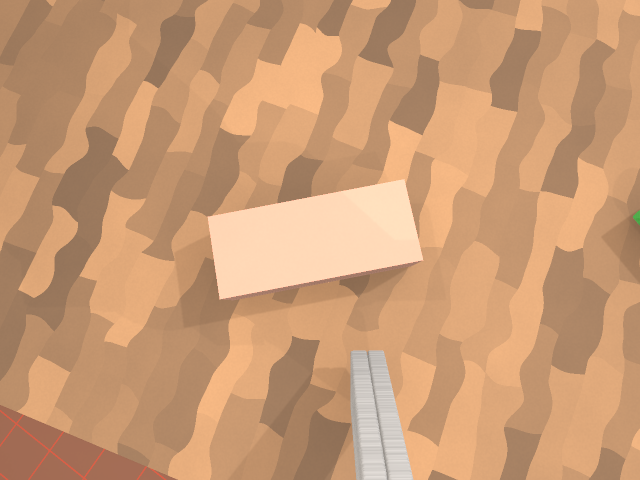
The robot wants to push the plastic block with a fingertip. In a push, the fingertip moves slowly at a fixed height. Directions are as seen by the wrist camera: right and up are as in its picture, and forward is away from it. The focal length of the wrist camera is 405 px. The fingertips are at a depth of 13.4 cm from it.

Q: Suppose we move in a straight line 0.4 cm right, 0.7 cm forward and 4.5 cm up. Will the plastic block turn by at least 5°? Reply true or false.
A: true

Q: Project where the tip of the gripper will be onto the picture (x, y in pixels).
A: [375, 242]

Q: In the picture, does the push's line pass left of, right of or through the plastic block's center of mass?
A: Right of it

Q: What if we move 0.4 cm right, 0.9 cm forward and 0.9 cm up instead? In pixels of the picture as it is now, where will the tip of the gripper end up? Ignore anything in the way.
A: [374, 344]
